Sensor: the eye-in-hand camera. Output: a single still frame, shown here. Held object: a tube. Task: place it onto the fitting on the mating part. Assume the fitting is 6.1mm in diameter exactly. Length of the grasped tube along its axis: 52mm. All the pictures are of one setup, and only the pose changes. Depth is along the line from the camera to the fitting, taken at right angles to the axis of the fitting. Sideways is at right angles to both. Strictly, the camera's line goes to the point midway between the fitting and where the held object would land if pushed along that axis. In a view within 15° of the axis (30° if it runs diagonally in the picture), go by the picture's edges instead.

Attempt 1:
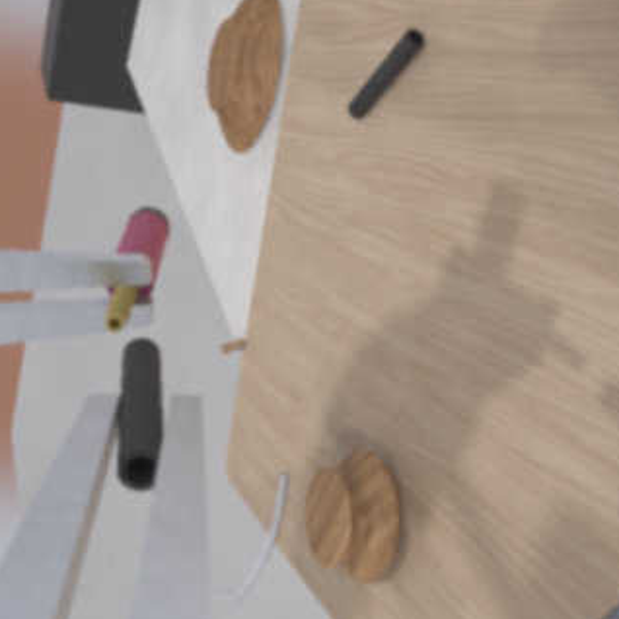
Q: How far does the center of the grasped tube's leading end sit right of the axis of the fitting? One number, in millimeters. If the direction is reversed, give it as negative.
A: +8.5
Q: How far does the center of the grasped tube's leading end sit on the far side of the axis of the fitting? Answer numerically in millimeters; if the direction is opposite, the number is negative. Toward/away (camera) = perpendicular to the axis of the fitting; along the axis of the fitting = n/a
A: +1.6
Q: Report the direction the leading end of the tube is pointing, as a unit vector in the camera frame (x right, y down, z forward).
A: [-0.09, -0.44, 0.89]

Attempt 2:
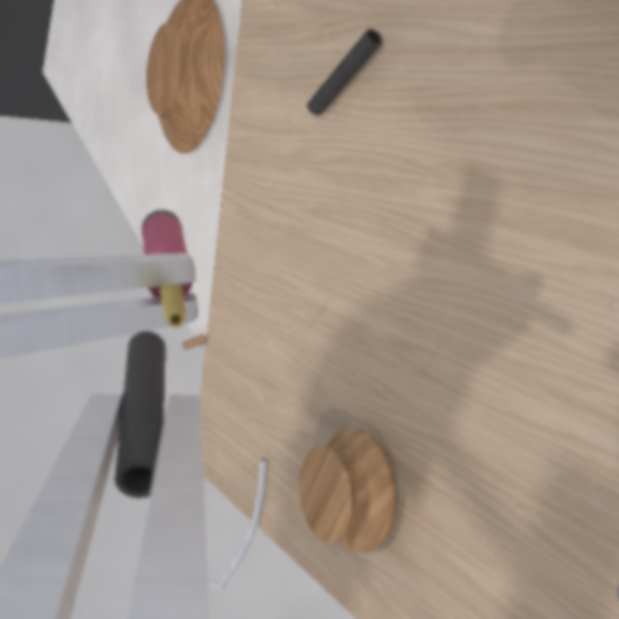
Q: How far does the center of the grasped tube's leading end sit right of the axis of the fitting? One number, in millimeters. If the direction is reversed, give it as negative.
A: -8.0
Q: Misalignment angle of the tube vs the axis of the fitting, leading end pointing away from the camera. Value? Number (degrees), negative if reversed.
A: -4
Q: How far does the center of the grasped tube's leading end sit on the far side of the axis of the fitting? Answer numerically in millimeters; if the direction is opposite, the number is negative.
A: -2.7
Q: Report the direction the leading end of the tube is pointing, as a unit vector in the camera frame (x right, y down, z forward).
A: [-0.05, -0.51, 0.86]

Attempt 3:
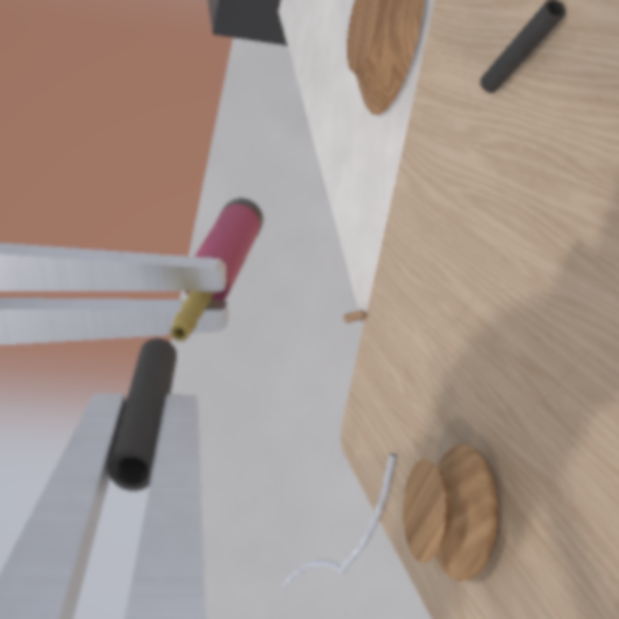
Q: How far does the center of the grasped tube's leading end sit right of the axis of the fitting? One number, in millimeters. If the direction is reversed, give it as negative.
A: -1.9
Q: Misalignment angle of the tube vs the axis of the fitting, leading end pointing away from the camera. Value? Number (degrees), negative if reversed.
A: +9
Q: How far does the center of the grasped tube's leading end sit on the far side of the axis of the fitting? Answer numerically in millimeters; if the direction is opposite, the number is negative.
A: +2.6
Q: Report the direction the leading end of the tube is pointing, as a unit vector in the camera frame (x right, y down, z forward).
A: [0.02, -0.44, 0.90]

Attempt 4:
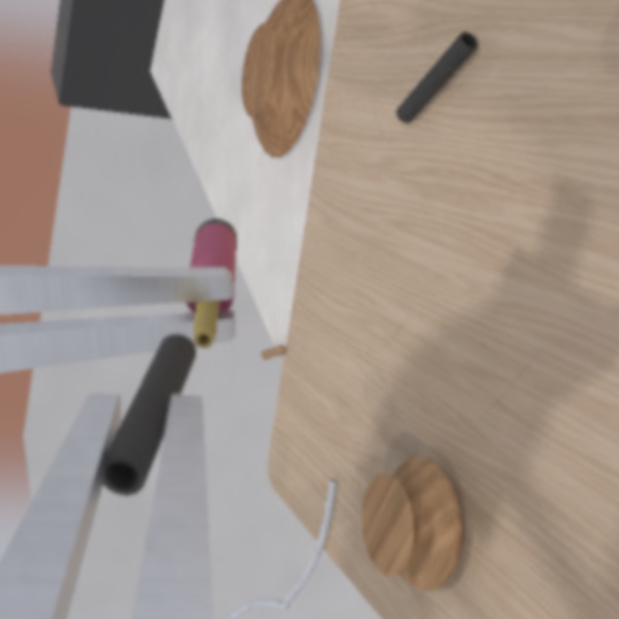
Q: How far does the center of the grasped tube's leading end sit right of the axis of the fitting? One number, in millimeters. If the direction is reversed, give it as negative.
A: -5.7
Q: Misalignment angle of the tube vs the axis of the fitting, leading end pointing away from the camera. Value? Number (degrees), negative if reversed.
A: -4
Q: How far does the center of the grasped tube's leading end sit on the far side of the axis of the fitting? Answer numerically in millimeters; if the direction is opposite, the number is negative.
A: +1.0
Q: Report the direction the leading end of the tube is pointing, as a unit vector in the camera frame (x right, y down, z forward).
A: [0.16, -0.48, 0.86]

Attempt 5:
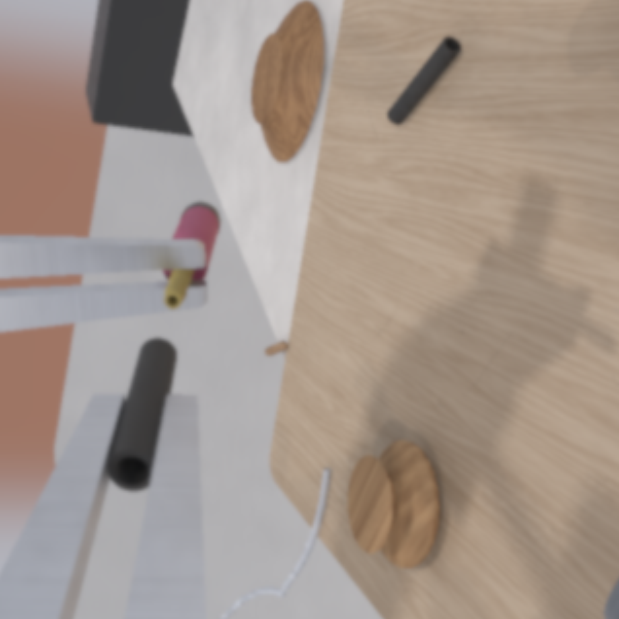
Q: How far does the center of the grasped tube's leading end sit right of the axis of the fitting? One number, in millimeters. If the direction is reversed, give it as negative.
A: +1.1
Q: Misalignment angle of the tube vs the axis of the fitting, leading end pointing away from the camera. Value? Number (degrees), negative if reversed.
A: -1
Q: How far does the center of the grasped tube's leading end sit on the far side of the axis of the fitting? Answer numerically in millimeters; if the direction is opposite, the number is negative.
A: +2.5
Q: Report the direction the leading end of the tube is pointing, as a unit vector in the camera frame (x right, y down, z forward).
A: [0.02, -0.44, 0.90]

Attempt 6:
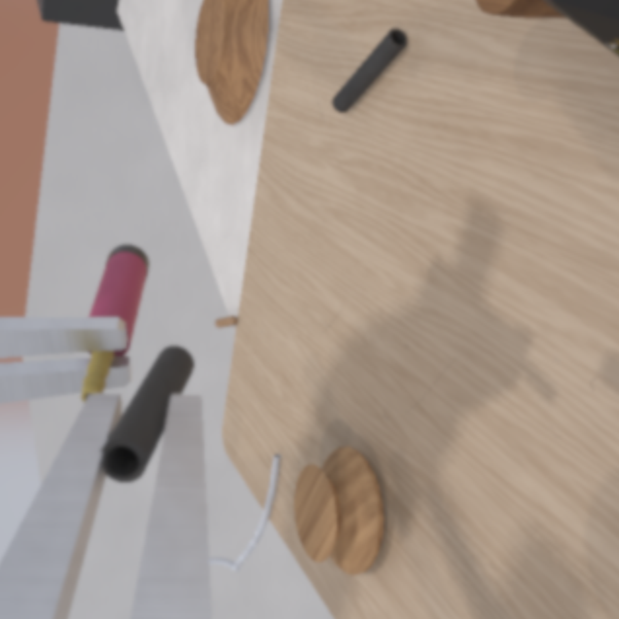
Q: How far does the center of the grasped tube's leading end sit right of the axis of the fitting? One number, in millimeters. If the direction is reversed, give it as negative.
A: +18.8
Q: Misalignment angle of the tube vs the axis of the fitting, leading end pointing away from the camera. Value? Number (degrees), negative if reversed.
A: +8
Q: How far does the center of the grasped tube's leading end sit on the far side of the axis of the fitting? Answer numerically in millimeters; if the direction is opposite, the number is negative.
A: -19.6
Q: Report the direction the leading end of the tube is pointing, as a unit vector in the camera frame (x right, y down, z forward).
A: [0.14, -0.36, 0.92]

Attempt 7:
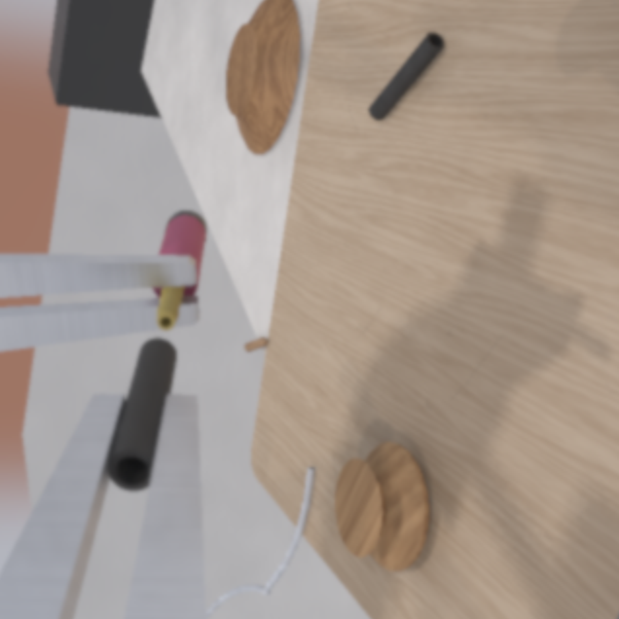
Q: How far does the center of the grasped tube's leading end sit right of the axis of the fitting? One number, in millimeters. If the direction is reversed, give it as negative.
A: 0.0
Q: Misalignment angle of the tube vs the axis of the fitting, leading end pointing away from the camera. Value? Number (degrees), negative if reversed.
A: 0
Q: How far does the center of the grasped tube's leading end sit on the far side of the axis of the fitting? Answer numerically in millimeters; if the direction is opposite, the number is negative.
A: 0.0
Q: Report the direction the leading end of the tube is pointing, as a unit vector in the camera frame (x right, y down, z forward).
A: [0.02, -0.44, 0.90]

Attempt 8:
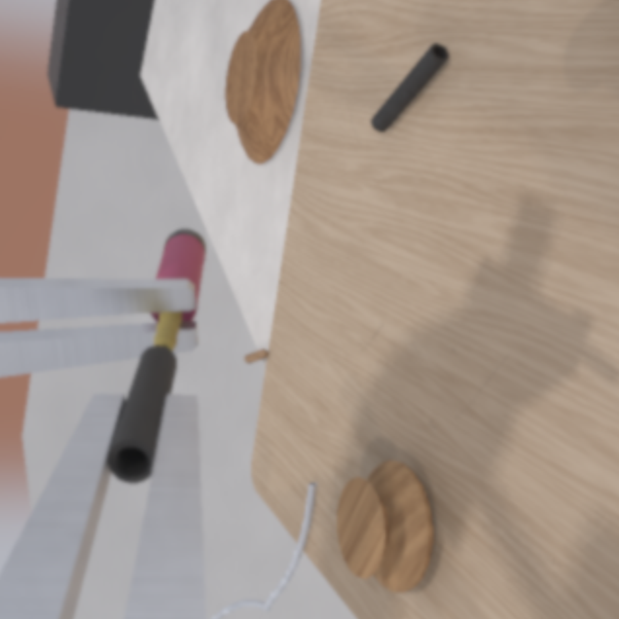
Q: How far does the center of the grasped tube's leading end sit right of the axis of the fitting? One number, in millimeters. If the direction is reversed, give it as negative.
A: -0.5
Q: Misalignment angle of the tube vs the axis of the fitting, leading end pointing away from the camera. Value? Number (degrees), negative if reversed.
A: +4
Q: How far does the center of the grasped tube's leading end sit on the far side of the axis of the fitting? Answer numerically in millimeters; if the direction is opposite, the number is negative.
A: -1.4
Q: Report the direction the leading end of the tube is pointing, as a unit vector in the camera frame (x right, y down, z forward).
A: [0.02, -0.37, 0.93]
